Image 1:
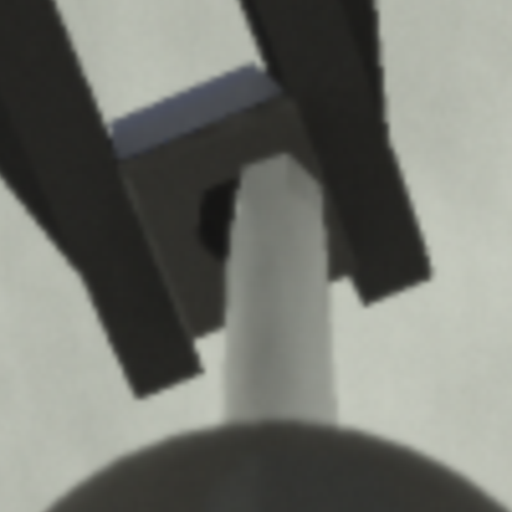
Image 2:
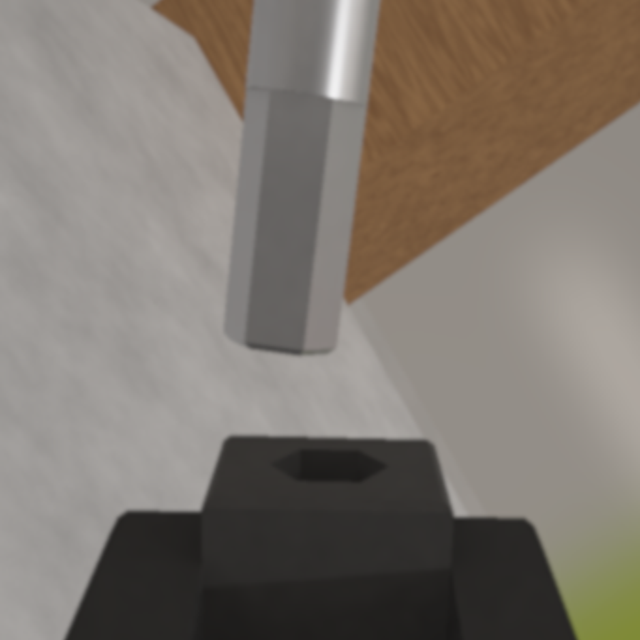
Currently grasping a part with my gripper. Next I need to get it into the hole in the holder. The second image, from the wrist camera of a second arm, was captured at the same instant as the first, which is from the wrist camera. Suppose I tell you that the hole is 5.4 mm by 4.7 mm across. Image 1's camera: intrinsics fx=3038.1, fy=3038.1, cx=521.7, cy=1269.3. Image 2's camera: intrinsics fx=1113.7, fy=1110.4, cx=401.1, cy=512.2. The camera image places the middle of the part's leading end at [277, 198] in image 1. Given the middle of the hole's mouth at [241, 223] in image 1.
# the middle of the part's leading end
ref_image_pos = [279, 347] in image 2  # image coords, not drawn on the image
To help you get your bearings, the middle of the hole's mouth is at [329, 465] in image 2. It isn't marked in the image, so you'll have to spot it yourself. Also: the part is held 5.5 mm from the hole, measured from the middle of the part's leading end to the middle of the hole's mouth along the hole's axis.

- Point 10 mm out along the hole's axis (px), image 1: [252, 243]
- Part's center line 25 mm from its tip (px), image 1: [278, 313]
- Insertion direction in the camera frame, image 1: [-0.14, -0.41, 0.90]
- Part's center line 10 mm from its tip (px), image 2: [306, 98]
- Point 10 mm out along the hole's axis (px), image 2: [333, 238]
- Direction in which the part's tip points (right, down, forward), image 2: [-0.14, 0.95, 0.26]
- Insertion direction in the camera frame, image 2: [-0.04, 0.94, 0.35]
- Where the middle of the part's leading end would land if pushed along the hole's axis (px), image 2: [278, 471]
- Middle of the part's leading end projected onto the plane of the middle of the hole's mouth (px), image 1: [270, 188]
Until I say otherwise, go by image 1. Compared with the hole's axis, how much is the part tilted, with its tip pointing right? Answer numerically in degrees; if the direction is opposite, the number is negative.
4
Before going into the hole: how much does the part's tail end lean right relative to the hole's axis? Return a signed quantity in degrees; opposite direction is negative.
-4
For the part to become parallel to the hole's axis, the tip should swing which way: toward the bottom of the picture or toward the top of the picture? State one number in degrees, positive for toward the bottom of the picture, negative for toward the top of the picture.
6
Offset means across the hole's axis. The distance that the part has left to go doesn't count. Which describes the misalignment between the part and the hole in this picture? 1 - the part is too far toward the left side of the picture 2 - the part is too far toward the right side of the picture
2
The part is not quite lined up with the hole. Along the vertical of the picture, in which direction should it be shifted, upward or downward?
Downward
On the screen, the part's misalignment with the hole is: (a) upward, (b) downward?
(a) upward
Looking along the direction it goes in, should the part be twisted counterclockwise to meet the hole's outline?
Yes.
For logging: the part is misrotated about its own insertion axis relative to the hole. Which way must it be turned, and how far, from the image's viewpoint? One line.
counterclockwise 4 degrees
